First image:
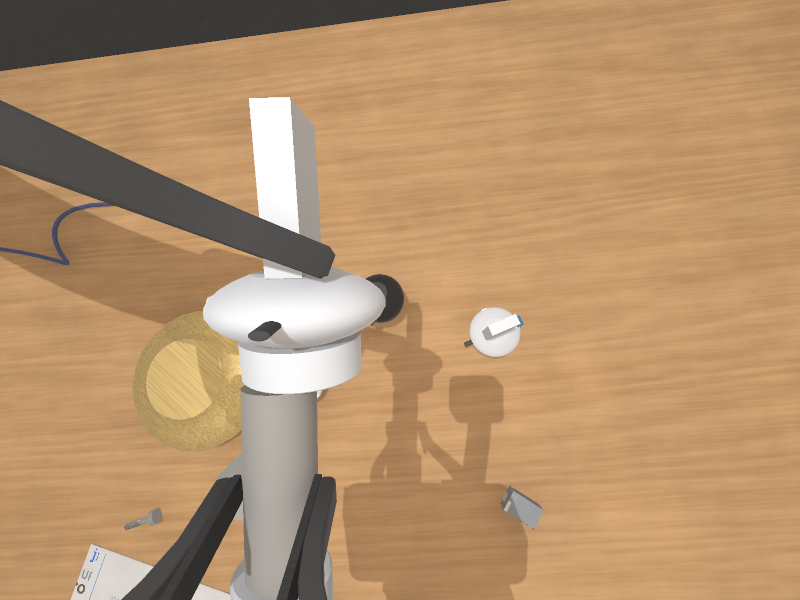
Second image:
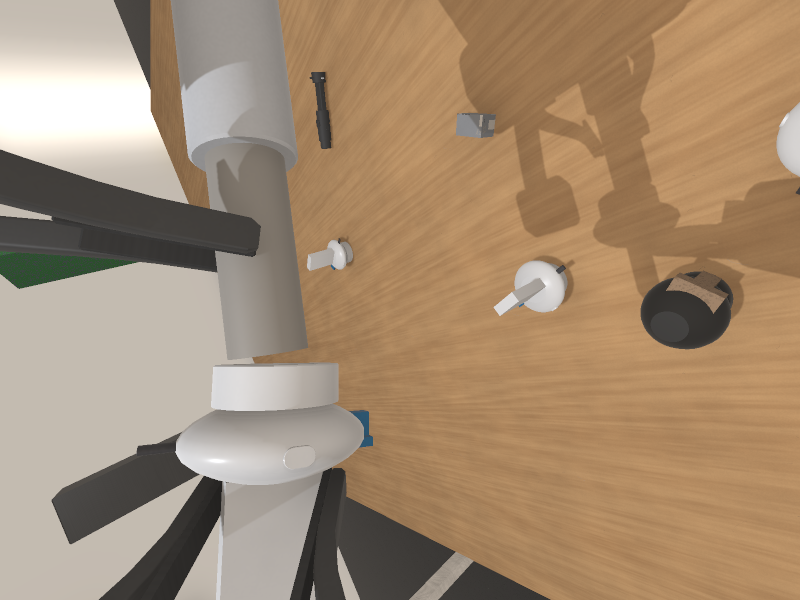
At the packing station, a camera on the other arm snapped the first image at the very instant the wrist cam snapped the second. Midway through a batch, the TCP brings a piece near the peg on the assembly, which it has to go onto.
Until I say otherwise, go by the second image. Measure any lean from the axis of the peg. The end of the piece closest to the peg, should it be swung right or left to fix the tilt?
It should be swung left.
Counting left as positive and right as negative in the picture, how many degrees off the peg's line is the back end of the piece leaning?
8°
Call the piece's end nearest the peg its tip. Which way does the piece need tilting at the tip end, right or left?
Left
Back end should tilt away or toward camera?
away
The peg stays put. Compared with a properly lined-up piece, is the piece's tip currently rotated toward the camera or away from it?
The tip is rotated 2° away from the camera.
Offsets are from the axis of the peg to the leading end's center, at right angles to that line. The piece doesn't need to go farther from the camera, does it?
No, it doesn't.
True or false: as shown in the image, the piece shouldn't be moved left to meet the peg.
False
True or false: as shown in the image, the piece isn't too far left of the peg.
True
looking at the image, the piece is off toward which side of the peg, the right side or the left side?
the right side
